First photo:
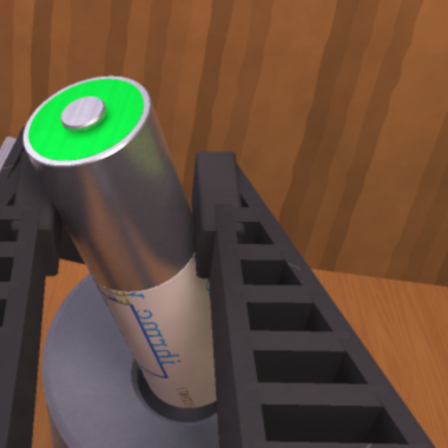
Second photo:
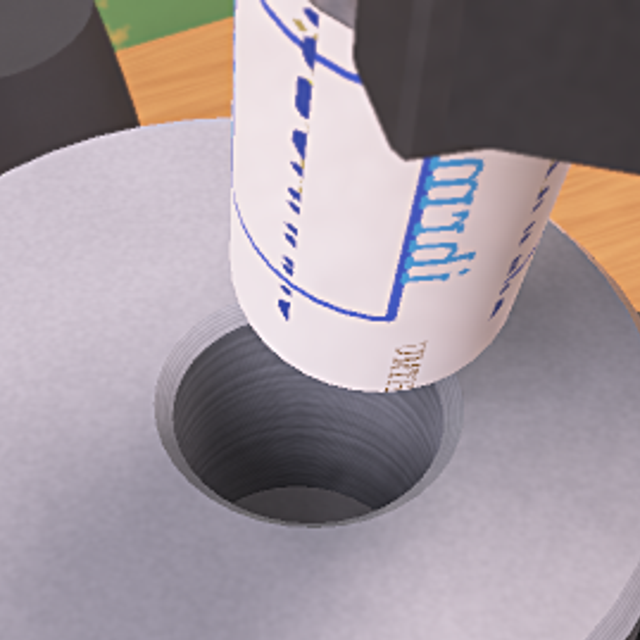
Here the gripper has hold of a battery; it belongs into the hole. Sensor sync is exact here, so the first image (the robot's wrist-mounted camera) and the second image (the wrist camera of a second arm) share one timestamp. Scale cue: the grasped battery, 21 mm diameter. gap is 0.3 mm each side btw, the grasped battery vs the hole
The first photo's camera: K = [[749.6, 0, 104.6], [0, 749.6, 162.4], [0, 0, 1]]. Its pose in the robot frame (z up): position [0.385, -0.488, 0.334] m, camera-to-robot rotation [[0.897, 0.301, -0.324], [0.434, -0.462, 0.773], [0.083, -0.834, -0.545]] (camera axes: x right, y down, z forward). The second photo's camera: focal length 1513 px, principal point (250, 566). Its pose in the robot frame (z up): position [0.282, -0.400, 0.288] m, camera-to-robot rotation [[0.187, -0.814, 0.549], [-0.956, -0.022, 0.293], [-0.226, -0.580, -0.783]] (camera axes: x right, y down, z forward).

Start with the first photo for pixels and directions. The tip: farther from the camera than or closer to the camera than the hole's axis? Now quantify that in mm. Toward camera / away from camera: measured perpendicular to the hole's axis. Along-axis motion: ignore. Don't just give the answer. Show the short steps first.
The first photo: tip at (193, 363), hole at (184, 374)
The second photo: tip at (374, 260), hole at (308, 401)
Let g be the gap along the axis, d the offset away from the first photo's camera, and s the offset to the right in the first photo
s ≈ 1.7 mm
In the first photo it looks 2.6 mm out along the axis: 0.49 g + 0.87 d - 0.01 s = 2.6
In the second photo it looks 10.4 mm out along the axis: 0.65 g - 0.12 d + 0.75 s = 10.4
Solving: g = 13.2 mm, d = -4.4 mm
=> 4.4 mm closer
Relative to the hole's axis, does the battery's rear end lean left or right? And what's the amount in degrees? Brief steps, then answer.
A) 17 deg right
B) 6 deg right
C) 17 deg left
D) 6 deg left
Tip at (193, 363)
50 mm back along its center line: (123, 204)
If it were straight, that would be at (212, 208)
The difference has a component of 89.3 px left
At about 5.96 px/mm, that's 89.3 / 5.96 = 15.0 mm
Its rear end leans asin(15.0 / 50) = 17° that way, so its tip points right
=> C
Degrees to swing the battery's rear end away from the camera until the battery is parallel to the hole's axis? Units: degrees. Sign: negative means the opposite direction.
-1
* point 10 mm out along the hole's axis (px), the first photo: (186, 352)
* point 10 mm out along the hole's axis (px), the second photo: (313, 313)
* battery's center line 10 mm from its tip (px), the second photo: (389, 188)
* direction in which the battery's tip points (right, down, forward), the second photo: [-0.02, 0.28, 0.96]
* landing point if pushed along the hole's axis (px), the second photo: (362, 381)
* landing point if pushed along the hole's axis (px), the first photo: (189, 393)
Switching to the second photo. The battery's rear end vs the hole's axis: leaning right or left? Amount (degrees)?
3 deg right
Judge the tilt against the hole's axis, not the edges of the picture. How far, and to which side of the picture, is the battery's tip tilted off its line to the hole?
3° to the left
